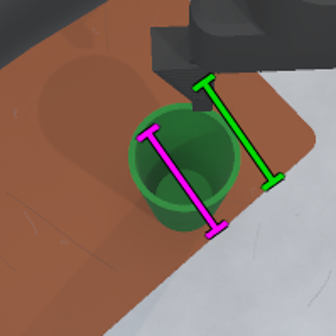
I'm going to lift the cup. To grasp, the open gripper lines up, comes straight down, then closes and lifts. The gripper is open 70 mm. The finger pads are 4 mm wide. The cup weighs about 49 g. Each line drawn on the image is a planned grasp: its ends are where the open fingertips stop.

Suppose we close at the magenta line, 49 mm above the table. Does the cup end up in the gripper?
Yes.
